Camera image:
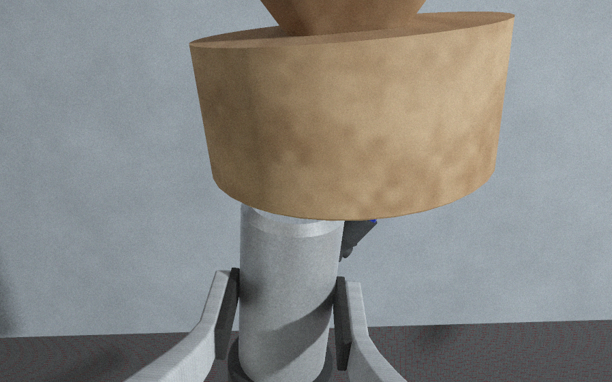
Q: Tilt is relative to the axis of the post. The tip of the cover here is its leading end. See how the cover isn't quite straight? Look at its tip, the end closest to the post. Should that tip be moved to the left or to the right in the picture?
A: Left

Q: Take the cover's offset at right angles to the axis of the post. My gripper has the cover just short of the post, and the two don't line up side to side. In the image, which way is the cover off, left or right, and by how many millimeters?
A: Right, 7.0 mm

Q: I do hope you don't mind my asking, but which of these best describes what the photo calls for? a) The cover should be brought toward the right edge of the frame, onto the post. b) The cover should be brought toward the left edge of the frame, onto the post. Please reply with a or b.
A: b

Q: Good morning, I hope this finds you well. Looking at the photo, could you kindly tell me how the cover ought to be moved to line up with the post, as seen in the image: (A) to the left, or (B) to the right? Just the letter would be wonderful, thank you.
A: A

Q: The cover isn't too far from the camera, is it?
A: No, it isn't.

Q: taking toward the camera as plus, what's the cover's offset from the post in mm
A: +41.1 mm

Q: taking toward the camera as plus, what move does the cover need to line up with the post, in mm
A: -41.1 mm
